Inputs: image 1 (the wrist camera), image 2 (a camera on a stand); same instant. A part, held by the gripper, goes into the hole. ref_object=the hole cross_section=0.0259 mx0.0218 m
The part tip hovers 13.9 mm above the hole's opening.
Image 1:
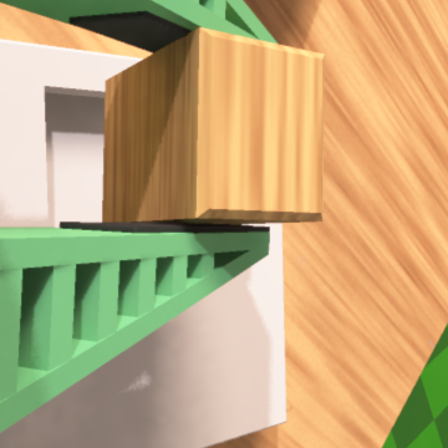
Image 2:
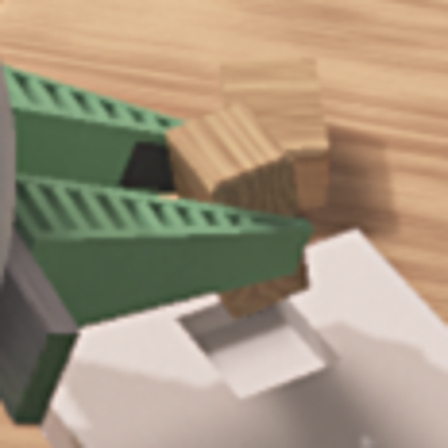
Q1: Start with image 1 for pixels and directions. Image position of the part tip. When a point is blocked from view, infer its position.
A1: (156, 157)

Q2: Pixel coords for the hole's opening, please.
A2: (117, 173)

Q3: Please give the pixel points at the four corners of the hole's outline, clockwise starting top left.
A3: (43, 85), (177, 98), (181, 248), (49, 258)

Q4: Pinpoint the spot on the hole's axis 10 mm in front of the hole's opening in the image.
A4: (147, 170)

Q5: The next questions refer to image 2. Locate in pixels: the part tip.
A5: (250, 278)

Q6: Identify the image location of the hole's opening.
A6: (257, 338)

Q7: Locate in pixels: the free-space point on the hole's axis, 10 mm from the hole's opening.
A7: (257, 298)

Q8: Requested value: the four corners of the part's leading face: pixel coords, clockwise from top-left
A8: (196, 264), (262, 237), (305, 291), (237, 319)

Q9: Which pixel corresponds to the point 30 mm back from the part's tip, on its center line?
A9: (230, 153)

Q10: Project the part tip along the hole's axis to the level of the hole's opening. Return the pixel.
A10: (250, 333)

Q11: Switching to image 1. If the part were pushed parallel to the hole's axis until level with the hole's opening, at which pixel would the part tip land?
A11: (114, 161)

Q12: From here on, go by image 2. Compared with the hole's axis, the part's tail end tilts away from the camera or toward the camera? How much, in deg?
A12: Toward, 1 deg

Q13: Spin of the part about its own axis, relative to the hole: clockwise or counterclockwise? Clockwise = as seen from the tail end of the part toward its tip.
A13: Clockwise

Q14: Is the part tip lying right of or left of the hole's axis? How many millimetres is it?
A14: Left, 1.2 mm

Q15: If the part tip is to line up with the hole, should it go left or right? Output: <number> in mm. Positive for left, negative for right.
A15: -1.2

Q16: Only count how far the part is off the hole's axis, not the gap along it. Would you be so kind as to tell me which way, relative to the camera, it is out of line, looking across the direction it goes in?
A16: Away from the camera

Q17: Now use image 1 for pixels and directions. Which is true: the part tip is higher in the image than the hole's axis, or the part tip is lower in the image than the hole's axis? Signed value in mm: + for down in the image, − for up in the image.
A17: -1.9

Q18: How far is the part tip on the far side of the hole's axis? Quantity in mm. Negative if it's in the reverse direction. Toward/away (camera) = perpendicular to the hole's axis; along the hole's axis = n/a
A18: -0.2
